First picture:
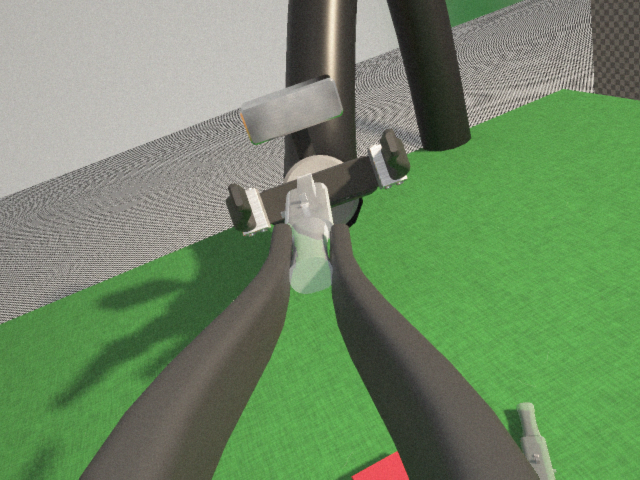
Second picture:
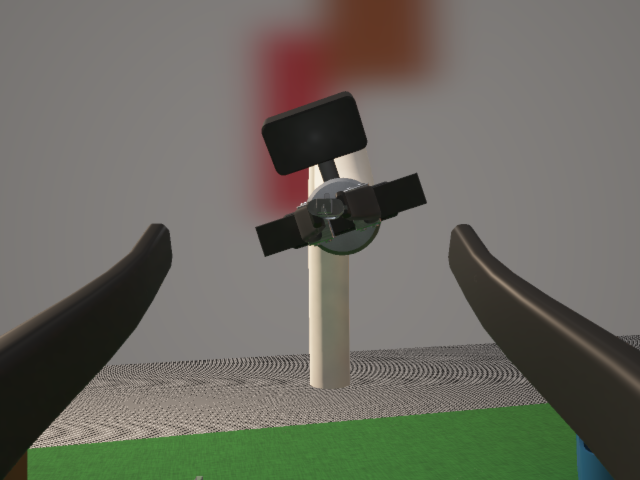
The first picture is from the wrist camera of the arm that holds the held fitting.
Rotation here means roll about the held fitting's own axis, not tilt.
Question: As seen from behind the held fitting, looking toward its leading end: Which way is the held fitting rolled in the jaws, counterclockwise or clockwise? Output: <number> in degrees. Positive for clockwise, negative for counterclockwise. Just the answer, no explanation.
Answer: -17
